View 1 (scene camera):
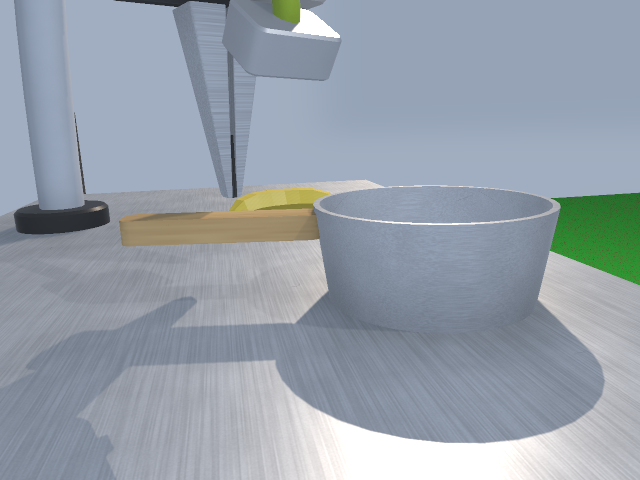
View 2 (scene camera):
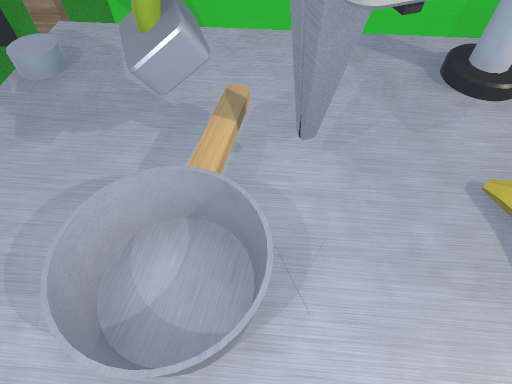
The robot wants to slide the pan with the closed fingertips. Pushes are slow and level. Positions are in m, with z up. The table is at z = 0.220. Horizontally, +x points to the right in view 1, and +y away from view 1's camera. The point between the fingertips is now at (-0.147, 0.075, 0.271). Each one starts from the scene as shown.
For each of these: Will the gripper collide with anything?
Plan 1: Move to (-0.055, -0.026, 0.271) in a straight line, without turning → Yes
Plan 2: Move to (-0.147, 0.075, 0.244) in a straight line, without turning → No
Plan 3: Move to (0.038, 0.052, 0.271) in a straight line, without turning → Yes
